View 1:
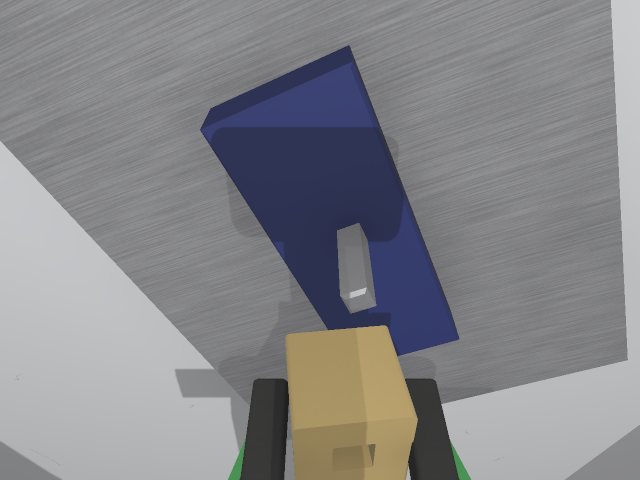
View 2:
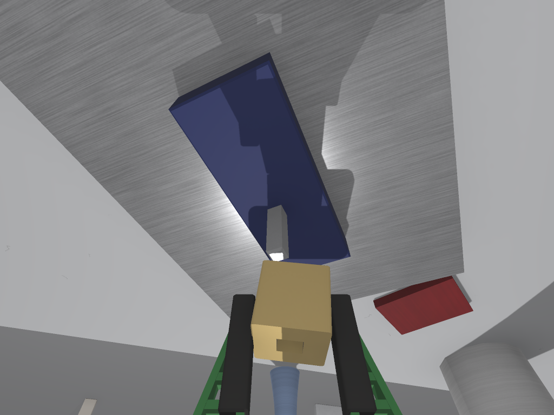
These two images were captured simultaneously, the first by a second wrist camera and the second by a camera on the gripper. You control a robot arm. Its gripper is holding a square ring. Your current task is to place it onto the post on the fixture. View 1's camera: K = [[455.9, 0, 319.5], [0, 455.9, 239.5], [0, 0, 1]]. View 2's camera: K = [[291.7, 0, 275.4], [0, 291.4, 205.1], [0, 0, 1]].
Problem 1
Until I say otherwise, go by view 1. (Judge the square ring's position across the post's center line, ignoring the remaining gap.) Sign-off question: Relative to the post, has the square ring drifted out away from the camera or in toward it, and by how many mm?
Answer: Out away from the camera, 3 mm
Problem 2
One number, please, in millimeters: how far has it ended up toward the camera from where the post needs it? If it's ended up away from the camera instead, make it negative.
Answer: -3 mm
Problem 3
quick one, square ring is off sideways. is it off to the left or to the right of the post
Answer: to the left
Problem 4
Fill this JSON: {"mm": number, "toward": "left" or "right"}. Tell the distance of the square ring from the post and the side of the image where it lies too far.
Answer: {"mm": 6, "toward": "left"}
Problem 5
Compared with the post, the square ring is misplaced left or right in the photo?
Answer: Left
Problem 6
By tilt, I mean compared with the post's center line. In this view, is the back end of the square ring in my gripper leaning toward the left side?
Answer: No
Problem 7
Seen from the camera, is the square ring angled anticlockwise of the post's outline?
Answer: No
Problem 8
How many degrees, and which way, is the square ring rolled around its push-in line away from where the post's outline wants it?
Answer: 24° clockwise.
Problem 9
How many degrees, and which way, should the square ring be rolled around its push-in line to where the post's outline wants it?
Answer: 24° counterclockwise.
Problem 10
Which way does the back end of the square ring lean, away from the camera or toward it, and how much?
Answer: Toward the camera, 2 degrees.
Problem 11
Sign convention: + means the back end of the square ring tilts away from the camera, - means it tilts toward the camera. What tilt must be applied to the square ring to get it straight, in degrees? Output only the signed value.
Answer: +2
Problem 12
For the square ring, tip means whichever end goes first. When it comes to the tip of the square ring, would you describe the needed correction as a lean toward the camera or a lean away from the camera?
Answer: Toward
